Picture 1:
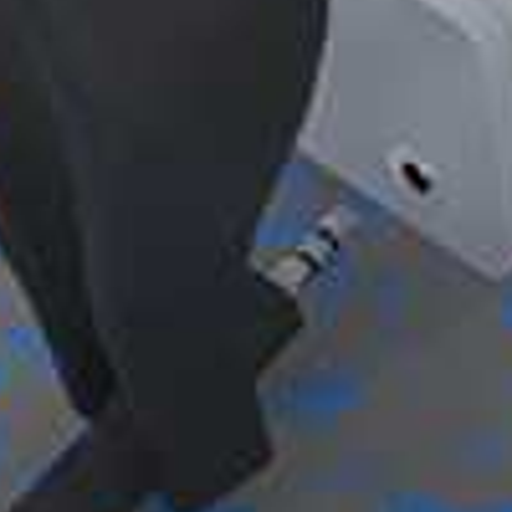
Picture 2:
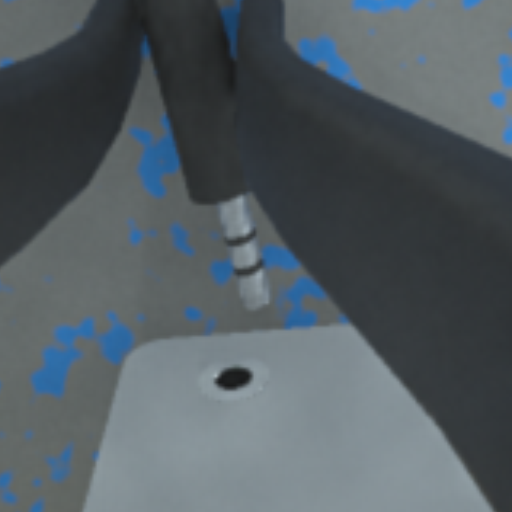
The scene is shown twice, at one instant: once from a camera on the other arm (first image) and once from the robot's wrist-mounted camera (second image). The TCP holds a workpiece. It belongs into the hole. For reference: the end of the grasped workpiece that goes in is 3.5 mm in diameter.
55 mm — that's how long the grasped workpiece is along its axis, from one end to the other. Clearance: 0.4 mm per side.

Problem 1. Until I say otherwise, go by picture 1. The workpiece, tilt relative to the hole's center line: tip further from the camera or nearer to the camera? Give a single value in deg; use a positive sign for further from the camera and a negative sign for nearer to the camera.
+6

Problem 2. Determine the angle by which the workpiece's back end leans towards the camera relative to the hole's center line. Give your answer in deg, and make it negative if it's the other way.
+6

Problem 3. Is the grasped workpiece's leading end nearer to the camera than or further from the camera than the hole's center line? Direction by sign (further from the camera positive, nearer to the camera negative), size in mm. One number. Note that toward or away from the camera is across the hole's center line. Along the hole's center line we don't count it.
+4

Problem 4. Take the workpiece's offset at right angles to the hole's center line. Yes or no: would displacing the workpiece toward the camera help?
Yes

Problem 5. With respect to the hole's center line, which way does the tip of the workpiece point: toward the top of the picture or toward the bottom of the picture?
Up

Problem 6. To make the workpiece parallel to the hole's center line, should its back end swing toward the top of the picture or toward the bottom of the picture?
Up
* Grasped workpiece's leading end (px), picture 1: (350, 214)
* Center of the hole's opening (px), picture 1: (415, 177)
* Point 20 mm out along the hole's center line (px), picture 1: (276, 288)
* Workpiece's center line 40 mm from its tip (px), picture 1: (101, 480)
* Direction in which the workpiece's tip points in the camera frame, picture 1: [0.52, -0.65, 0.55]
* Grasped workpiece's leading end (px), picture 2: (258, 303)
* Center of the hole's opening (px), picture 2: (233, 378)
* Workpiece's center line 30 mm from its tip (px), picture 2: (189, 47)
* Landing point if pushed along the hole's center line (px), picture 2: (264, 363)
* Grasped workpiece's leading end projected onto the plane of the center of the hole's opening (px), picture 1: (396, 178)
